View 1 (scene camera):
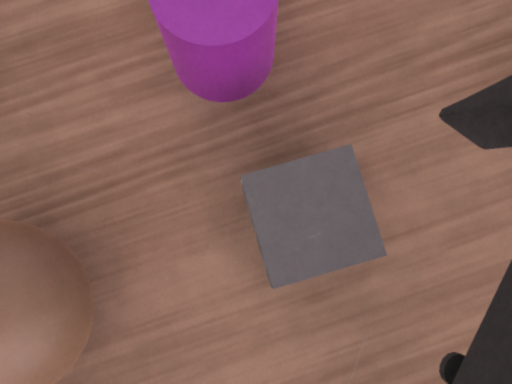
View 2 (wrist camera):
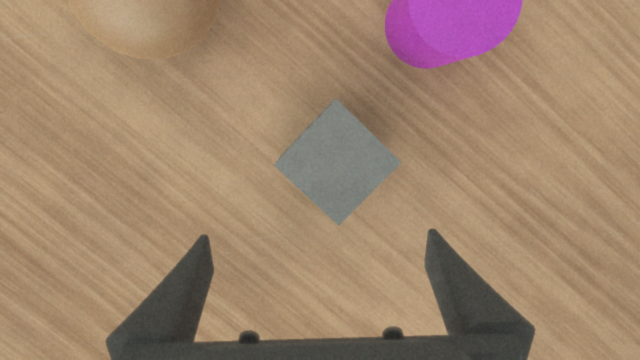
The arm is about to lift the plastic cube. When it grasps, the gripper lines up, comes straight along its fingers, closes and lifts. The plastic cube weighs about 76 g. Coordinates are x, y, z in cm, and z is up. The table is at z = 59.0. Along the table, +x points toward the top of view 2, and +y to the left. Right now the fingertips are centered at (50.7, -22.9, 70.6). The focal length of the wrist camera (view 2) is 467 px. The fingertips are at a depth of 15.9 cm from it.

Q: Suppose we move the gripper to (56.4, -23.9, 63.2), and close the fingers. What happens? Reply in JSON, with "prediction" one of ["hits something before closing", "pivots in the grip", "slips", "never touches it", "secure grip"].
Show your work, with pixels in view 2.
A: Open fingertips: (261, 89) and (414, 86)
Their height above the table: 4.2 cm
Way in: clear.
The fingers overlap it by 0.5 cm from their tips.
They meet a corner or a slope.
That's too steep for friction to hold.
Answer: {"prediction": "slips"}

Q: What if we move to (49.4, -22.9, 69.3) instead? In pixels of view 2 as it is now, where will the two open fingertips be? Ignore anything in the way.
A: (219, 275) and (416, 270)
